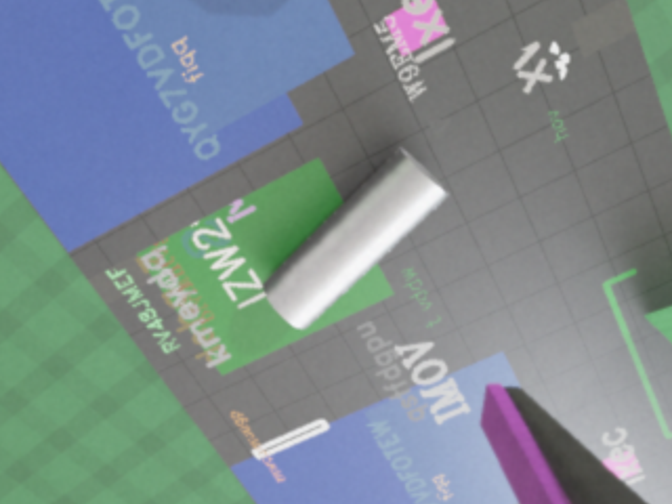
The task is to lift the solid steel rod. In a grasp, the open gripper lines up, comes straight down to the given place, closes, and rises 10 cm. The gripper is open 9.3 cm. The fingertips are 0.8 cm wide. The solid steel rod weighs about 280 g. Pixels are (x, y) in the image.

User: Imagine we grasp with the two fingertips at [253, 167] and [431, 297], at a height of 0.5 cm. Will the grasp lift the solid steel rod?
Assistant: Yes.
